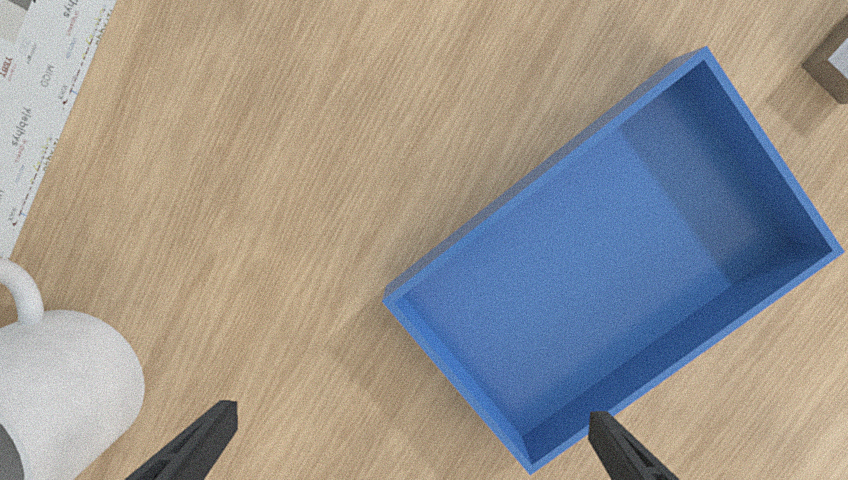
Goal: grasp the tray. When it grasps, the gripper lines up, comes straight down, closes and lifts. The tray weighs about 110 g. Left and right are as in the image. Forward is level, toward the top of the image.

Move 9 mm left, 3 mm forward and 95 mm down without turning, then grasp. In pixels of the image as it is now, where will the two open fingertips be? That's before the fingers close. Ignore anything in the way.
(297, 298) and (499, 304)

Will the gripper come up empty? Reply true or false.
true
